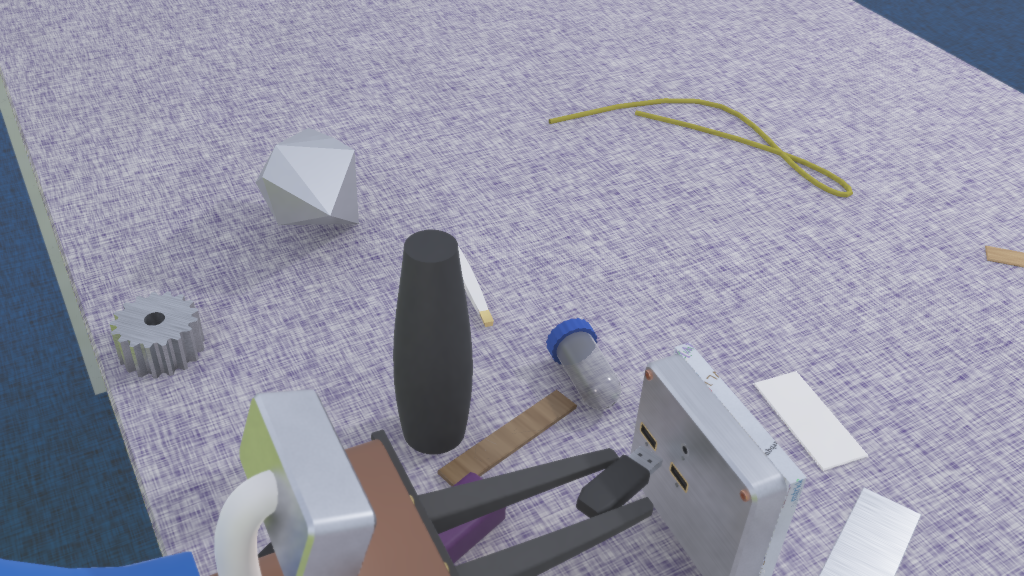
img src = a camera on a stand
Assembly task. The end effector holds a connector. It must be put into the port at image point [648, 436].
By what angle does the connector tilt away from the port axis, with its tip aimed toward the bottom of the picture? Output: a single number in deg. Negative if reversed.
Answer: -15

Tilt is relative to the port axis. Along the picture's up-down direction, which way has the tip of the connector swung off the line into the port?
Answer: Upward

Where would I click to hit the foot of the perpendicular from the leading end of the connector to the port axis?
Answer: (640, 439)

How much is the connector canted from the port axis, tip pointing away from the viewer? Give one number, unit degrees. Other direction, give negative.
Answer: 17

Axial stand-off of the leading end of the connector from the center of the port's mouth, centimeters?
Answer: 0.44 cm

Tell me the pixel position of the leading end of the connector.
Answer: (651, 455)

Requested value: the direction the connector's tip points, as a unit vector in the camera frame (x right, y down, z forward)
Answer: [0.67, -0.39, 0.63]

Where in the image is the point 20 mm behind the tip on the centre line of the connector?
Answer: (624, 477)

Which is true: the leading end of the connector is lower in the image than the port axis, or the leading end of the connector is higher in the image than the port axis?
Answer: Lower

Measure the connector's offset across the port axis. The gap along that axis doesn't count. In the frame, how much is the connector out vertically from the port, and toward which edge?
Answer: 8.3 mm, toward the bottom edge

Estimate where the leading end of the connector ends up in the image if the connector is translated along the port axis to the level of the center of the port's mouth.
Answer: (659, 452)

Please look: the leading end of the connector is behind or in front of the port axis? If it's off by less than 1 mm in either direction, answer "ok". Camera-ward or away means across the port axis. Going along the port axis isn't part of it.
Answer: In front

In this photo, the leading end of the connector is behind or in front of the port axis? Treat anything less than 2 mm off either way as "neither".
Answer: In front

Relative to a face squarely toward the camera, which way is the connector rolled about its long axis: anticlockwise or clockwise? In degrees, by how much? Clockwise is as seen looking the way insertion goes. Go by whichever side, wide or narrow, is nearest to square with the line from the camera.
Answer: 25° anticlockwise
